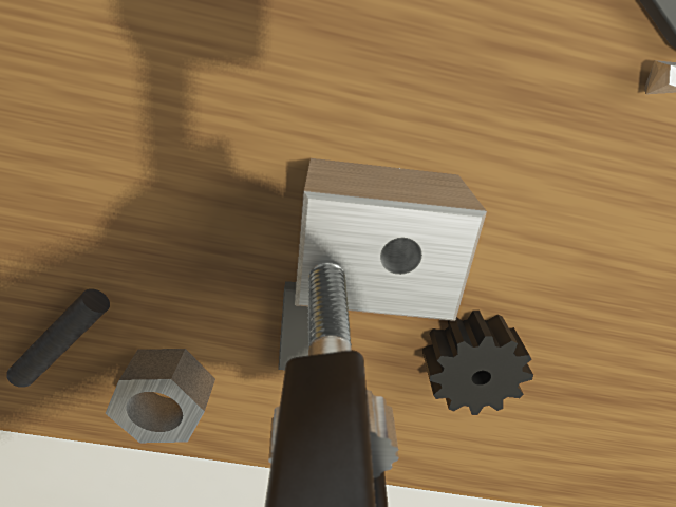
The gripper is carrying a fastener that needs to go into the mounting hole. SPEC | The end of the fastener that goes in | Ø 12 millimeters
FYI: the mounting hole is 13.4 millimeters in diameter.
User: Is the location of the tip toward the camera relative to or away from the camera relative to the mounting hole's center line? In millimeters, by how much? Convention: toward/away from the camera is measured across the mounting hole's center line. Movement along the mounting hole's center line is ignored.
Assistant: away, 3.0 mm
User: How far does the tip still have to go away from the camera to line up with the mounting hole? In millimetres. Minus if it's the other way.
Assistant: -3.0
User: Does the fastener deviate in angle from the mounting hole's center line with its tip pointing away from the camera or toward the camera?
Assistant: toward
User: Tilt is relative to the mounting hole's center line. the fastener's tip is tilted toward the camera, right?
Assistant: yes
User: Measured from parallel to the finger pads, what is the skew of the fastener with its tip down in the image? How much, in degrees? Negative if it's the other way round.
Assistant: -13.9
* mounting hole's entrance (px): [401, 256]
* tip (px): [326, 275]
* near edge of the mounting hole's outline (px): [400, 237]
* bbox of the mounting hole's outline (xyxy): [380, 237, 422, 274]
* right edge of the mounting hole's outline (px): [422, 254]
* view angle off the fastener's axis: 44.0 degrees
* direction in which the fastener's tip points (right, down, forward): [-0.05, -0.66, 0.75]
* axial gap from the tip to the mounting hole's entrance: 2.4 mm
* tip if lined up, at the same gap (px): [402, 259]
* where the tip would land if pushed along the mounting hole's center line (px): [327, 272]
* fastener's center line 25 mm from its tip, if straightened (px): [324, 322]
